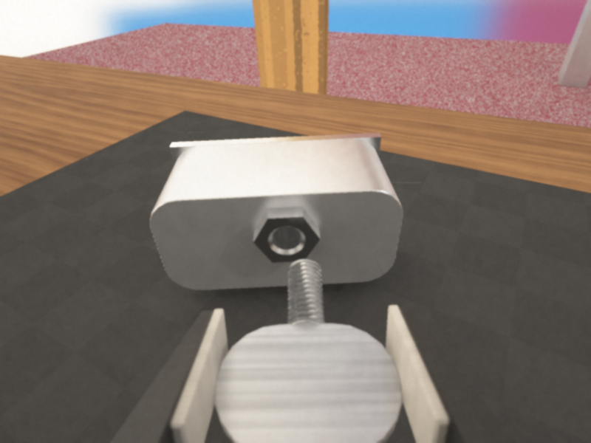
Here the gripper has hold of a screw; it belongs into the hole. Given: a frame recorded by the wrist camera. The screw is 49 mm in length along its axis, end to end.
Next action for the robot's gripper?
Tilt the screw's back end 2° to the right and 5° toward the viewer, pivoting on its tip. Shift the screw 5.2 mm to the left and 3.1 mm away from the viewer. Then guide it straight in.
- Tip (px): (304, 269)
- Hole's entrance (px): (286, 240)
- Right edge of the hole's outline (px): (301, 240)
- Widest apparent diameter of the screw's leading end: 32 px
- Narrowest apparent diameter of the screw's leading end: 21 px
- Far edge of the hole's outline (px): (287, 252)
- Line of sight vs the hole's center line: 40°
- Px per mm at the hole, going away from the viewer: 2.2
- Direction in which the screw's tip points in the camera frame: [0.00, -0.67, 0.74]
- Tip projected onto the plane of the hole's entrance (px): (301, 233)
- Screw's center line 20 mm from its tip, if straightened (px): (308, 325)
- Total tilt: 5°
